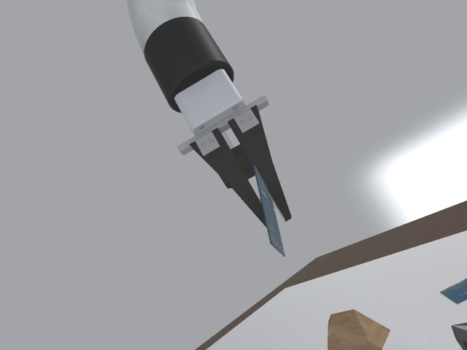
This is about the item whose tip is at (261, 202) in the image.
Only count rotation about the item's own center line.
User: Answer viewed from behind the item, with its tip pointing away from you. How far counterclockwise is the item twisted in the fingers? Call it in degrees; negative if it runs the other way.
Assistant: 17

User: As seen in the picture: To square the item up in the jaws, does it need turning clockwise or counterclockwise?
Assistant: Counterclockwise

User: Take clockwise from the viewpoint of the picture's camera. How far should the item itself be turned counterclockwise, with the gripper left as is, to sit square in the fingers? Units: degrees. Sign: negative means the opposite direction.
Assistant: 17

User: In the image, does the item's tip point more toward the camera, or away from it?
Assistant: Toward
